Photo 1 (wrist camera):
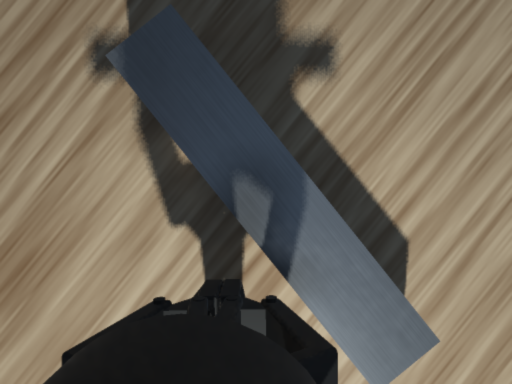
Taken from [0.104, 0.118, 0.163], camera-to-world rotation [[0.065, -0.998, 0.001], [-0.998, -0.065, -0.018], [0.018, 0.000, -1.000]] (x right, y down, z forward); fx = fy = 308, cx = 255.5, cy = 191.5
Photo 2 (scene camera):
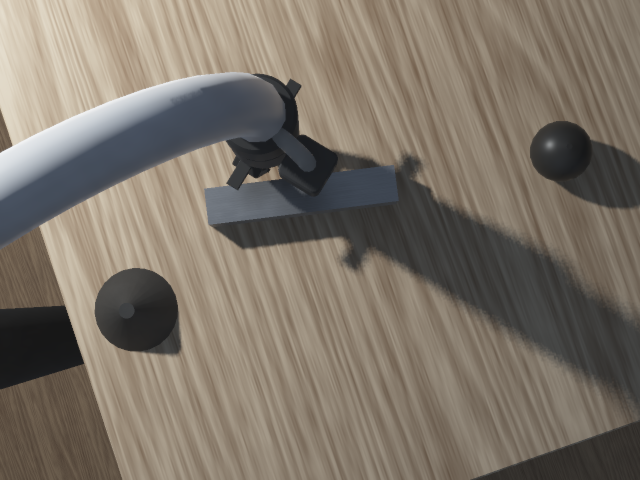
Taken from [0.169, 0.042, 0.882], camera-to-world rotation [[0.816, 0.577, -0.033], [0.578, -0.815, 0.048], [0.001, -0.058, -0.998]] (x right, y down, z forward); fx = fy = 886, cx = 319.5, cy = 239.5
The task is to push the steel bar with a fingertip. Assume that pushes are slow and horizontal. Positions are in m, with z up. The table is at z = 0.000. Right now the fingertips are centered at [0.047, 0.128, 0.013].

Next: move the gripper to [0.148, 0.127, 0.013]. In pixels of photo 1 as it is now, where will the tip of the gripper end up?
[237, 99]

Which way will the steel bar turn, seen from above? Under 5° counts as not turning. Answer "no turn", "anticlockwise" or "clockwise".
clockwise
